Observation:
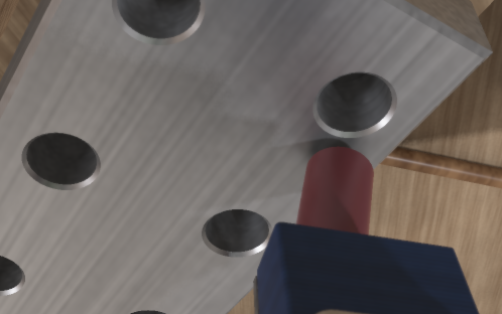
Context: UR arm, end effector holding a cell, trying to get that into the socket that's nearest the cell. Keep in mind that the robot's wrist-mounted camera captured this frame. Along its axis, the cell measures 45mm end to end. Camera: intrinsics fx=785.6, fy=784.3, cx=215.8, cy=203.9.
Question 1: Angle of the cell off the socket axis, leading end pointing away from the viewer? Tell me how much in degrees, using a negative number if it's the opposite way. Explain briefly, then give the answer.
Leading end at [339, 171]
10 mm back along its center line: [334, 214]
If it were straight, that would be at [347, 218]
The difference has a component of 4.5 px toward the viewer
At about 4.62 px/mm, that's 4.5 / 4.62 = 1.0 mm
Its tail end leans asin(1.0 / 10) = 6° that way, so its leading end points away from the viewer
So: 6
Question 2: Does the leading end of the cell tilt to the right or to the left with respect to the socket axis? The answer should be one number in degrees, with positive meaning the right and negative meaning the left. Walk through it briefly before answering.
Leading end at [339, 171]
10 mm back along its center line: [334, 214]
If it were straight, that would be at [347, 218]
The difference has a component of 12.5 px to the left
At about 6.87 px/mm, that's 12.5 / 6.87 = 1.8 mm
Its tail end leans asin(1.8 / 10) = 10° that way, so its leading end points to the right
So: 10
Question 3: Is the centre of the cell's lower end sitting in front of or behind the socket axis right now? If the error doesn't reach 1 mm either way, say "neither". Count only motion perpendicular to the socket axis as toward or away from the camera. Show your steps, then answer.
Leading end at [339, 171], socket at [354, 106]
Gap along the axis ≈ 2.8 mm
Pushed straight in, it lands at [337, 159]
Its miss has a component of 49.4 px away from the viewer
Scale that way ≈ 4.88 px/mm
Offset = 49.4 / 4.88 = 10.1 mm
So: behind
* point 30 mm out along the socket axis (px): [385, 259]
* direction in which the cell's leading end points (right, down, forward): [0.20, -0.66, 0.72]
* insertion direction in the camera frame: [0.00, -0.71, 0.70]
